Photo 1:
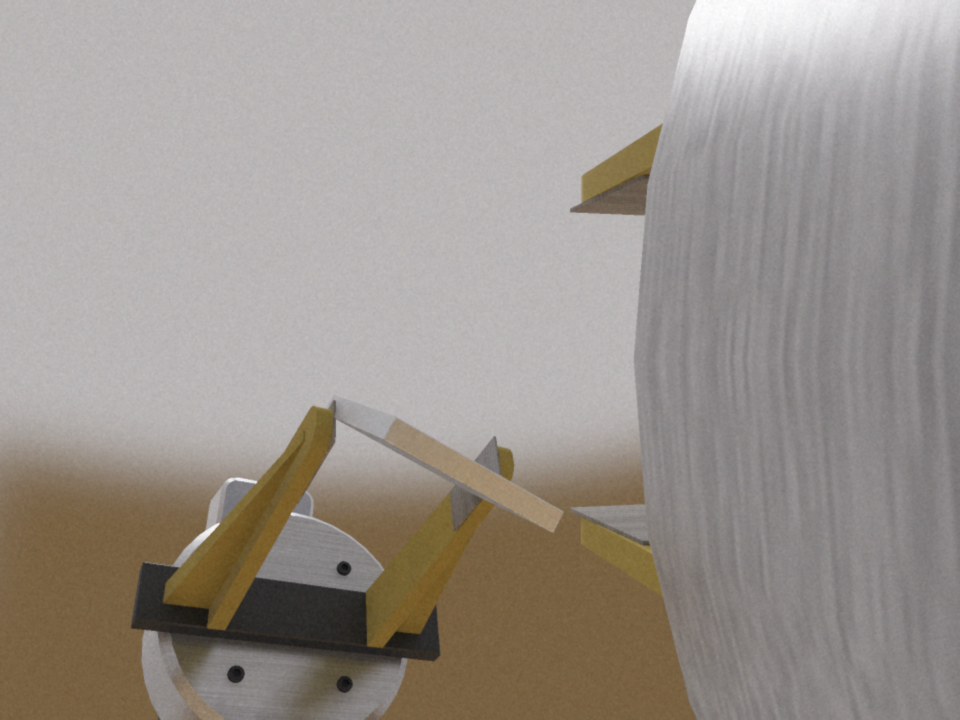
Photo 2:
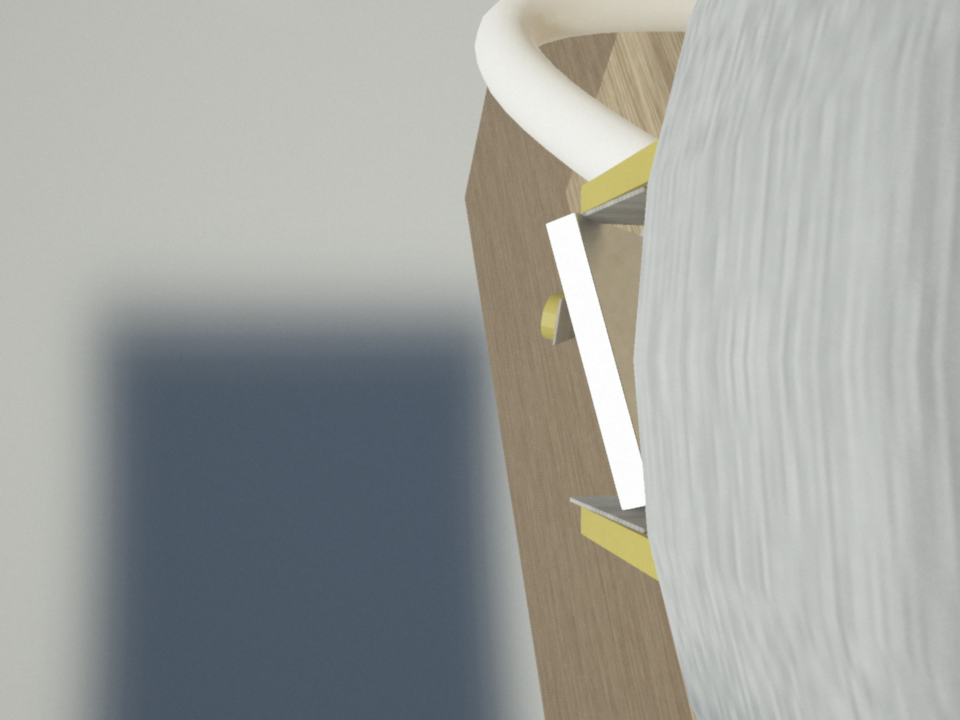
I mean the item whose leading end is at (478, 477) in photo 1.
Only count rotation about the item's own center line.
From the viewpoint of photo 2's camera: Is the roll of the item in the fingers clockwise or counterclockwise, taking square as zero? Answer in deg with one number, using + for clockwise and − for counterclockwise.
-16.0
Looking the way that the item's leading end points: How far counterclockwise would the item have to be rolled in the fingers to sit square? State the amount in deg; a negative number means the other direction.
-16.0
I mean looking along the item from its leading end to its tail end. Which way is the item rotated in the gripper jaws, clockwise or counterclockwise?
clockwise
